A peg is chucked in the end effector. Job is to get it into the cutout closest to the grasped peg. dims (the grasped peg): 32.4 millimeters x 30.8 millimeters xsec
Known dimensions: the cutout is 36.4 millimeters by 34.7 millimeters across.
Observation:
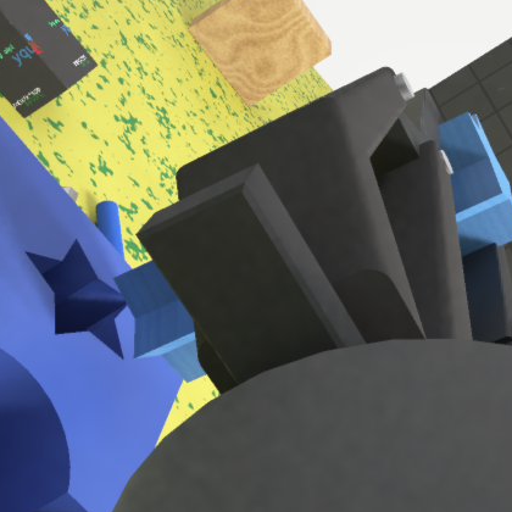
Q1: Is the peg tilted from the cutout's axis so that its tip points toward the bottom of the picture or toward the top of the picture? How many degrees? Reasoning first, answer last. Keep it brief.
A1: Tip at (158, 321)
50 mm back along its center line: (335, 240)
If it were straight, that would be at (325, 218)
The difference has a component of 23.8 px toward the bottom of the picture
At about 4.17 px/mm, that's 23.8 / 4.17 = 5.7 mm
Its rear end leans asin(5.7 / 50) = 7° that way, so its tip points toward the top of the picture
Answer: up, 7 degrees

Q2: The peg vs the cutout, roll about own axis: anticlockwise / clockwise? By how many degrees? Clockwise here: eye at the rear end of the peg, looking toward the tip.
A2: clockwise, 1 degree

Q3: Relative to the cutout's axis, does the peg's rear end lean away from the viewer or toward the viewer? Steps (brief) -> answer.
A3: If it were straight, the peg would be seen about 62° from end-on
It's seen about 60° from end-on
Its rear end leans 62 - 60 = 2° toward the viewer, so its tip points away from the viewer
Answer: toward

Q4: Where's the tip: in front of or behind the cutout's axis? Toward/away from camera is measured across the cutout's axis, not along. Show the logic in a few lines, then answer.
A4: Tip at (158, 321), cutout at (84, 296)
Gap along the axis ≈ 14.6 mm
Pushed straight in, it lands at (111, 350)
Its miss has a component of 8.2 px toward the viewer
Scale that way ≈ 2.28 px/mm
Offset = 8.2 / 2.28 = 3.6 mm
Answer: in front

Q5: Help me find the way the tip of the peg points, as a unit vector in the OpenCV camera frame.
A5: [-0.90, 0.41, 0.15]
